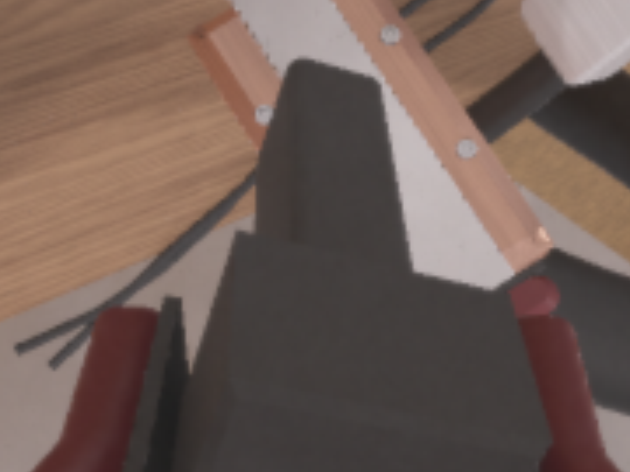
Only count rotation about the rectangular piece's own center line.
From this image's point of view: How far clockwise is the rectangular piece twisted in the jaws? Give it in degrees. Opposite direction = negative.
17
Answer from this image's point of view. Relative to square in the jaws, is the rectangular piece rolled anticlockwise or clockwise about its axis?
clockwise
